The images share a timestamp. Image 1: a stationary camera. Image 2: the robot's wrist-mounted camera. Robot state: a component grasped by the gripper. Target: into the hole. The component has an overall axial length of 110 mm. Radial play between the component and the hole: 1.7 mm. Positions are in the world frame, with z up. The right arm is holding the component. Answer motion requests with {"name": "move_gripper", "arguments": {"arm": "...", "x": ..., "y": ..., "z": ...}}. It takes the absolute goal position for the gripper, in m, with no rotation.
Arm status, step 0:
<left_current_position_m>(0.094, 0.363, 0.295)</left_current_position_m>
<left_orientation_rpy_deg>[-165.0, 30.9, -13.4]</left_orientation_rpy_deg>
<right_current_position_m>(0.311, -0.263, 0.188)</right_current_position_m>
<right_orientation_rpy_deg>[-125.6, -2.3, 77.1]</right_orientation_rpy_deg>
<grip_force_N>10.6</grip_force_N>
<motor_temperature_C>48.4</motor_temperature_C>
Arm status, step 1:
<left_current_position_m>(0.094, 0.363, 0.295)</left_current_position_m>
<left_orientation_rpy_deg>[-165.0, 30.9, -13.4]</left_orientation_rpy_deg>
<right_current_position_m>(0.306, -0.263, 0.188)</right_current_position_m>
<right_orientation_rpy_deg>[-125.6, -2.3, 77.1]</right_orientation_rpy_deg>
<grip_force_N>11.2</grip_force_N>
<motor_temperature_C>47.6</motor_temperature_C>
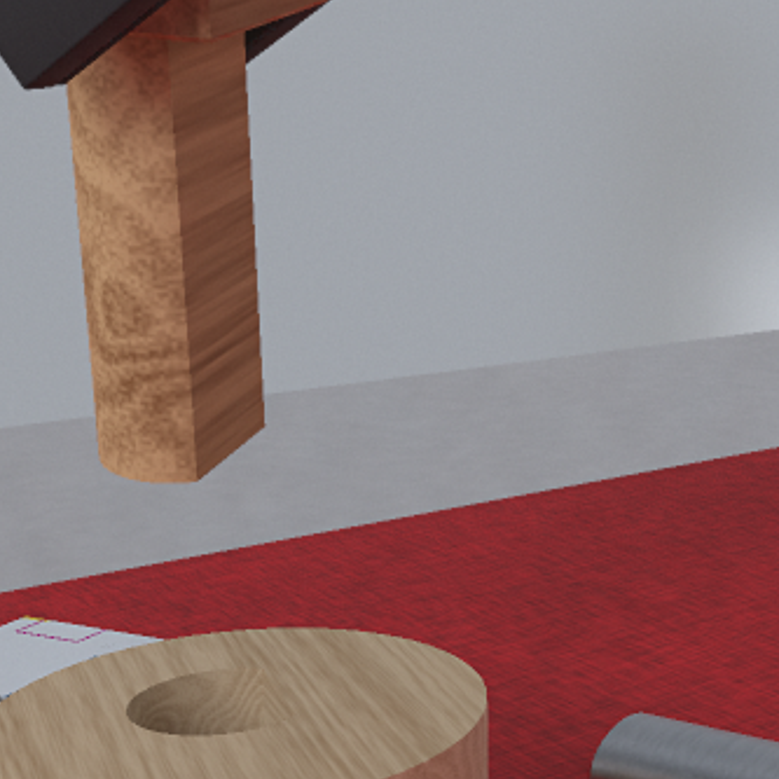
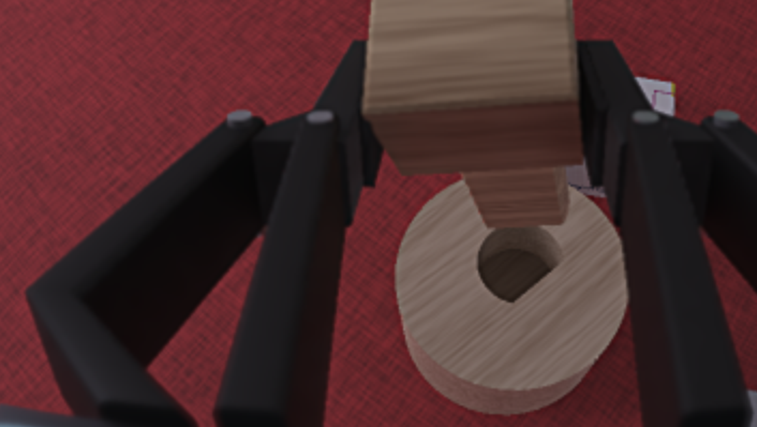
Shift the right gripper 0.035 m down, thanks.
{"name": "move_gripper", "arguments": {"arm": "right", "x": 0.306, "y": -0.263, "z": 0.153}}
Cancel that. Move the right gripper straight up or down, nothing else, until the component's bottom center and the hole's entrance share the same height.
{"name": "move_gripper", "arguments": {"arm": "right", "x": 0.306, "y": -0.263, "z": 0.141}}
